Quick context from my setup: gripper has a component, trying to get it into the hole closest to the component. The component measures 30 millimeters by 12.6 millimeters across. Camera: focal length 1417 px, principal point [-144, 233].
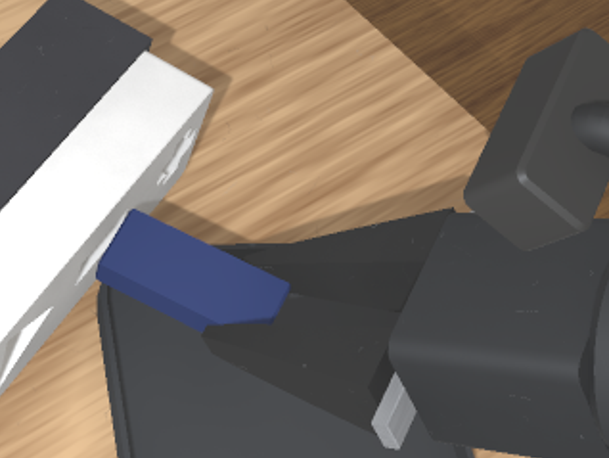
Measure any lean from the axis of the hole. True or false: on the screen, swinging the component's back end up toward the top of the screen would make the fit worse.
True
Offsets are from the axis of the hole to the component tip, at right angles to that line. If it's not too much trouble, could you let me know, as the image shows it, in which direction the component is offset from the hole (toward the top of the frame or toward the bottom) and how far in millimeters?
Toward the top of the frame, 4 mm
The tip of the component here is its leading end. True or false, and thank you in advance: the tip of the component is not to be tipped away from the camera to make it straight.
False
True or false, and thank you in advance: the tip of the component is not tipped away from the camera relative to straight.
True
